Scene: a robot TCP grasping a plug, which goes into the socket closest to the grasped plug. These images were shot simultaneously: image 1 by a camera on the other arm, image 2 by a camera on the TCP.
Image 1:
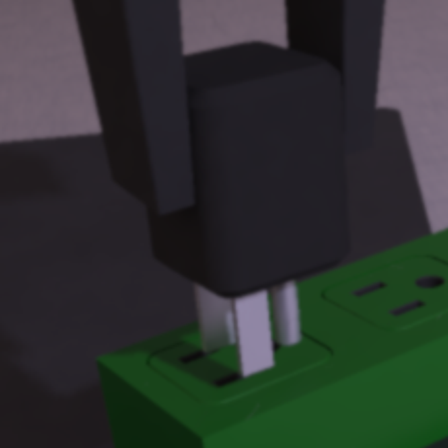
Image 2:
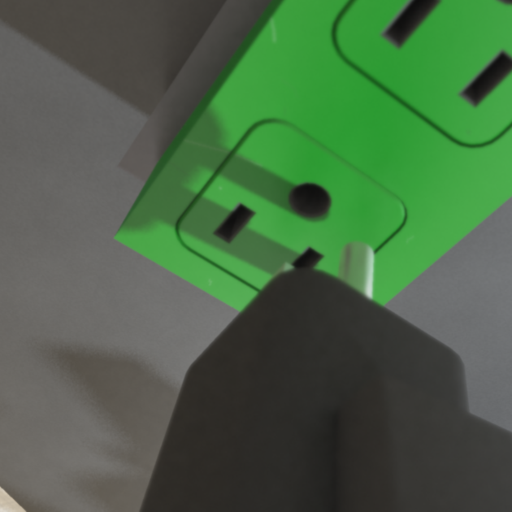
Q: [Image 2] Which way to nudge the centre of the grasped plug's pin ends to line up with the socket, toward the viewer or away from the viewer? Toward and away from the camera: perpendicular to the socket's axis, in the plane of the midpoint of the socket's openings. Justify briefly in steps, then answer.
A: Image 2: tip at (332, 276), socket at (287, 224)
Image 1: tip at (261, 350), socket at (238, 356)
Let g be the gap along the axis, d the offset away from image 2's camera, and s the offset to the right in image 2
s ≈ 8.1 mm
In image 2 it looks 5.8 mm out along the axis: 0.62 g + 0.78 d - 0.05 s = 5.8
In image 1 it looks 0.5 mm out along the axis: 0.89 g - 0.37 d - 0.26 s = 0.5
Solving: g = 4.7 mm, d = 4.2 mm
Answer: toward
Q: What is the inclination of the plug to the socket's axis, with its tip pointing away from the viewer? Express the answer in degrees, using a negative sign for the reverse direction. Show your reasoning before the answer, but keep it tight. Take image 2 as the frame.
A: If it were straight, the plug would be seen about 42° from end-on
It's seen about 40° from end-on
Its back end leans 42 - 40 = 2° toward the viewer, so its tip points away from the viewer
Answer: 2
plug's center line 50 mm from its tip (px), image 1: (233, 76)
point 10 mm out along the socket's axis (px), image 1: (232, 309)
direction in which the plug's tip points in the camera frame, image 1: [0.05, 0.87, 0.50]
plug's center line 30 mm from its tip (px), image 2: (312, 451)
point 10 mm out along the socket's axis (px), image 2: (276, 268)
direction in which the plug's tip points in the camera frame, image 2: [0.09, -0.55, 0.83]
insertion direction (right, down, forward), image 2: [0.11, -0.58, 0.81]
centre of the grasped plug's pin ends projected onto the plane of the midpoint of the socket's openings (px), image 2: (335, 256)
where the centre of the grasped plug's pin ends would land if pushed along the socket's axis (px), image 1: (264, 373)
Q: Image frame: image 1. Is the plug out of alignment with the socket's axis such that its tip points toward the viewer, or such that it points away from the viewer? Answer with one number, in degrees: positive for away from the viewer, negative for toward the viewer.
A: -1
